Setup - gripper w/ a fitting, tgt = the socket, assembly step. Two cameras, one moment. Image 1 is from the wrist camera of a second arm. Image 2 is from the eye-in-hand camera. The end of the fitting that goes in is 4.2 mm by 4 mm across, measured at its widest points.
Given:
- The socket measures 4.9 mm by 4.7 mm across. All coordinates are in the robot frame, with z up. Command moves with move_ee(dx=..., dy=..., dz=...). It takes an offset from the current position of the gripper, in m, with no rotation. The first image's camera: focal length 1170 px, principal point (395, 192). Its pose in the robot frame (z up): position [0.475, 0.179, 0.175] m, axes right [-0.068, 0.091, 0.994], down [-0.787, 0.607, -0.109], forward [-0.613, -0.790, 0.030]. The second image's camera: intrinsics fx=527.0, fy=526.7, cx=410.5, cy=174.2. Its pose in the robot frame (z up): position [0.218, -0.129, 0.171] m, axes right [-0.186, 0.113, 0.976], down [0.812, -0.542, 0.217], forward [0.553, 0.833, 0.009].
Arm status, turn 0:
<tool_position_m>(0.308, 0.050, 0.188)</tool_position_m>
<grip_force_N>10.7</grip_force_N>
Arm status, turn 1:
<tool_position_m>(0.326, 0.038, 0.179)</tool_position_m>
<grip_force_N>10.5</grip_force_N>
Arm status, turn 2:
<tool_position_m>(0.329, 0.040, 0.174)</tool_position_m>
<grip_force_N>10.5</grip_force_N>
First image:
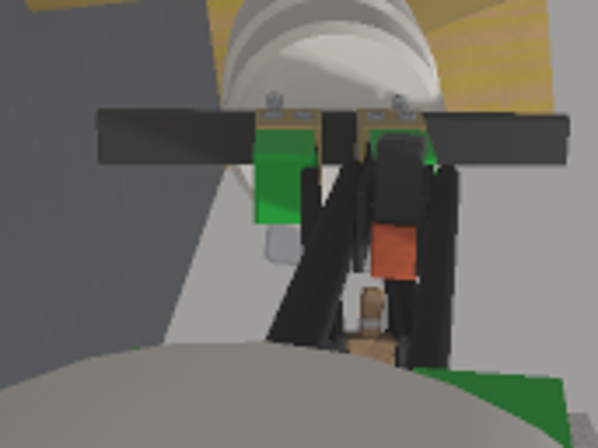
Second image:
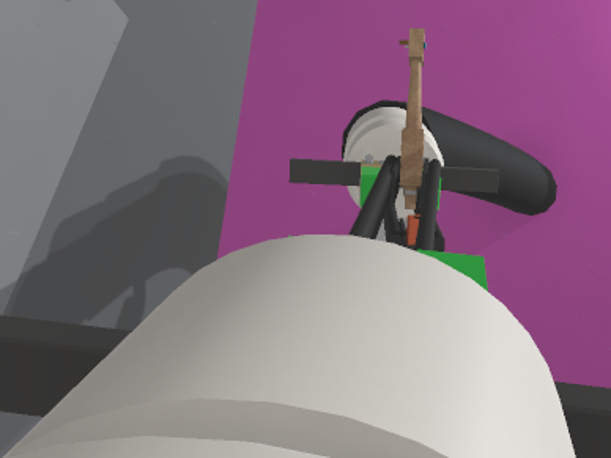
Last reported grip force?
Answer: 10.5 N
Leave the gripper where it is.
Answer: move_ee(dx=0.000, dy=0.000, dz=0.000)
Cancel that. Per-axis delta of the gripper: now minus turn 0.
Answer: (0.021, -0.010, -0.014)
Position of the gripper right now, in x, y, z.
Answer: (0.329, 0.040, 0.174)
